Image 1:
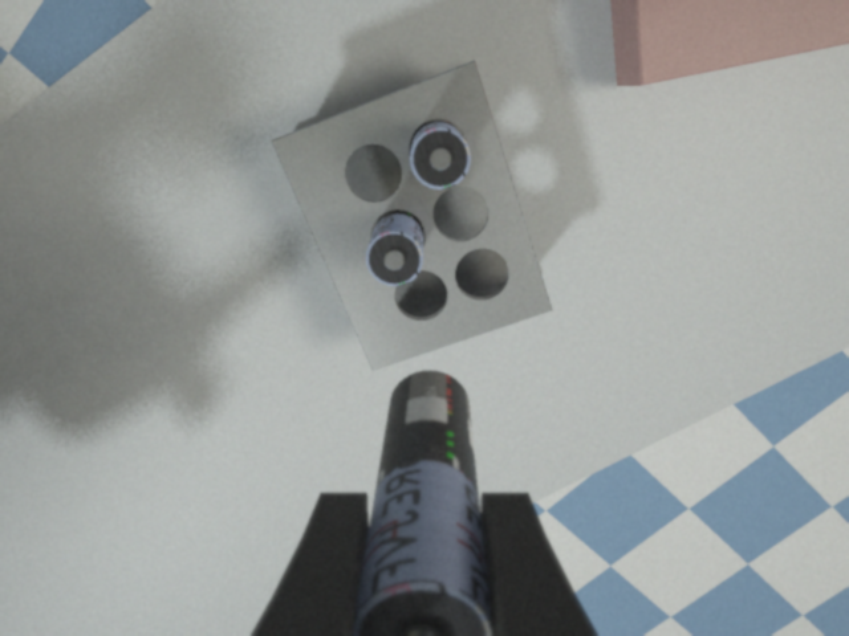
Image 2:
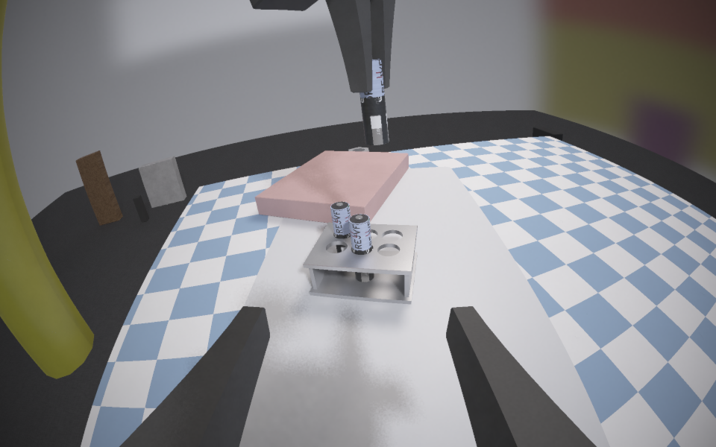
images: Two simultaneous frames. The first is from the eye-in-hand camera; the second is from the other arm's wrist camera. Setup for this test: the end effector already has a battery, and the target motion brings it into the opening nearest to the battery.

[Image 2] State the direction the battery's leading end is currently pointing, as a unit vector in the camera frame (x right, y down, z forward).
[0.12, 0.86, 0.50]

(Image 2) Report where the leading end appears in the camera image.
(377, 142)

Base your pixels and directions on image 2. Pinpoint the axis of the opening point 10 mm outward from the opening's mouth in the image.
(388, 237)

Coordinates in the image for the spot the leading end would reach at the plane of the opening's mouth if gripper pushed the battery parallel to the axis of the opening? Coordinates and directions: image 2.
(383, 246)

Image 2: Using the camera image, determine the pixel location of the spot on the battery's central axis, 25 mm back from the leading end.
(372, 102)

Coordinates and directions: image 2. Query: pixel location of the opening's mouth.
(388, 249)

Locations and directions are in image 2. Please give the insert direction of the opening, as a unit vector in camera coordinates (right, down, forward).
[0.09, 0.87, 0.49]

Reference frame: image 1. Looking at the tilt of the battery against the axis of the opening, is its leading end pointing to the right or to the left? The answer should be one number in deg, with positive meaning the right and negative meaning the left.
1

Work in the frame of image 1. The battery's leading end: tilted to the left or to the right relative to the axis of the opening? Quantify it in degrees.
Right, 1 deg

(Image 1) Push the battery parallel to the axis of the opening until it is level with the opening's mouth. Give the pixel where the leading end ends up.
(427, 280)

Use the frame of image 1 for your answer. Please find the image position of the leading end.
(429, 405)

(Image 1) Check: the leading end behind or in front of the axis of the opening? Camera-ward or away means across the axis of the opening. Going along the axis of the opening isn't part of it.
In front

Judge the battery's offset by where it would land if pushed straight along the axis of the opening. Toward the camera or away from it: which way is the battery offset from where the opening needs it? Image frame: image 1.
Toward

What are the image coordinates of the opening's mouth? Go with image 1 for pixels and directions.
(421, 295)
